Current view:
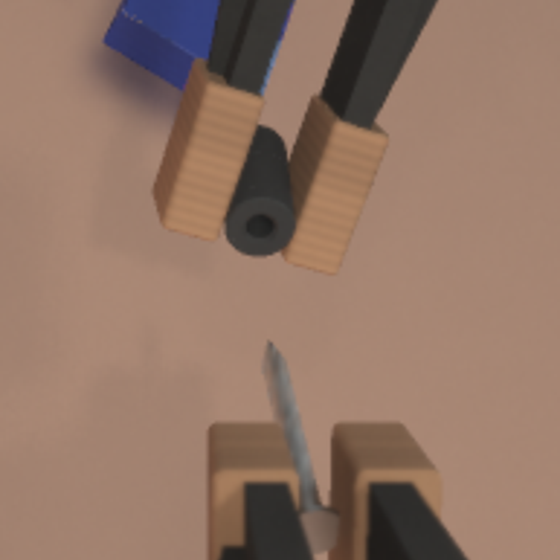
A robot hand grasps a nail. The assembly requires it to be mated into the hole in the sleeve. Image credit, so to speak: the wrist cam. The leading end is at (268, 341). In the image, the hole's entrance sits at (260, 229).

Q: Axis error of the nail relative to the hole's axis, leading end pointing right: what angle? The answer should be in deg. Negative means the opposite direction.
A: -5
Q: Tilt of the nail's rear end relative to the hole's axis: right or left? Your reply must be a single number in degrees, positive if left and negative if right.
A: -5
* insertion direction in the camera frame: [0.00, -0.67, 0.74]
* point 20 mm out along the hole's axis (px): (266, 302)
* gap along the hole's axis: 27 mm
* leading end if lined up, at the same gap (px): (269, 332)
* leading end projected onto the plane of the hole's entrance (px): (259, 237)
